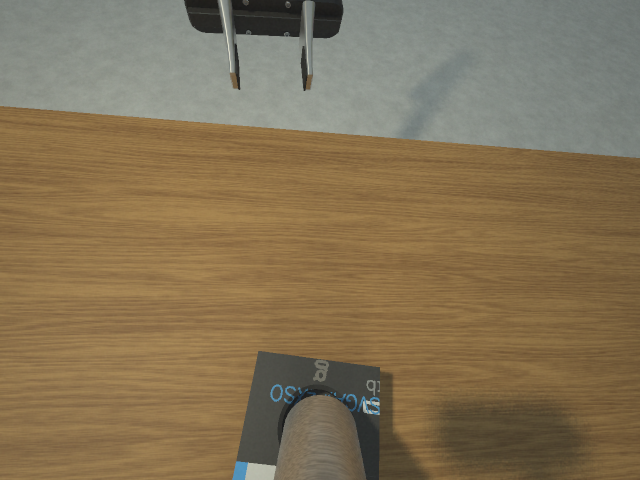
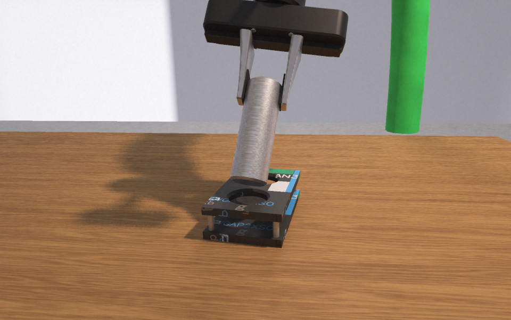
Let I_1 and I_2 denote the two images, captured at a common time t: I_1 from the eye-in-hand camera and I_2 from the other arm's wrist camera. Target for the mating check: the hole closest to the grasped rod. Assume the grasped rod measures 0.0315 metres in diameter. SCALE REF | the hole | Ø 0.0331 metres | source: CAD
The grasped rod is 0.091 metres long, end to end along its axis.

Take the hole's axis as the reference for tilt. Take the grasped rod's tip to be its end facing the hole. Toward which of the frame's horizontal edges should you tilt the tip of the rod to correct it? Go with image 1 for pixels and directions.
Toward the bottom edge
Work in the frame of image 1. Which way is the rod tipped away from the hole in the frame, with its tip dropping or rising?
rising
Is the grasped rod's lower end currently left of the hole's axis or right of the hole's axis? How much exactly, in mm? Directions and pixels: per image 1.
0.1 mm left
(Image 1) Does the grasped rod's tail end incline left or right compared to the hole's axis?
Left
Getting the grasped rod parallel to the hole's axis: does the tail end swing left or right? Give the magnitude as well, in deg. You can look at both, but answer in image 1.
6° right
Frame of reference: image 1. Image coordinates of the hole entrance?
x=317, y=427
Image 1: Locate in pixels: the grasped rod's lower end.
x=319, y=428
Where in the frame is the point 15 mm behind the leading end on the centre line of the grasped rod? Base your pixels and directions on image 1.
x=319, y=452
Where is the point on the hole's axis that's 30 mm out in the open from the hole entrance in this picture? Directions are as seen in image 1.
x=326, y=430
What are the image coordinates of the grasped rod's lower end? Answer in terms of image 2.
x=248, y=182
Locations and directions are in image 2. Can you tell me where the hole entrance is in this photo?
x=248, y=196
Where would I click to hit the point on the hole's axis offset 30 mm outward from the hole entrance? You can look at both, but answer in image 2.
x=247, y=162
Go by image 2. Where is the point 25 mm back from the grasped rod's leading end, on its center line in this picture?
x=253, y=154
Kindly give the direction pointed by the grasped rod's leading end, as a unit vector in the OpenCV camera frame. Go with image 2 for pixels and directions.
[-0.16, 0.96, -0.22]
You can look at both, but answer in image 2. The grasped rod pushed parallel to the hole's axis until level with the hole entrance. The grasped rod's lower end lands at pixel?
x=248, y=196
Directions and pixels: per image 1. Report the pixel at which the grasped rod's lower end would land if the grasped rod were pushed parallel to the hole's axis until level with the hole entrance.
x=316, y=427
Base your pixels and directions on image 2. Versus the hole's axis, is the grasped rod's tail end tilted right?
Yes
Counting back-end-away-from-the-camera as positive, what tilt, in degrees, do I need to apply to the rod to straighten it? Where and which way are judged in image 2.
-29 degrees
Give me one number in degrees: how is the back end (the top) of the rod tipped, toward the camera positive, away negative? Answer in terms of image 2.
-29°
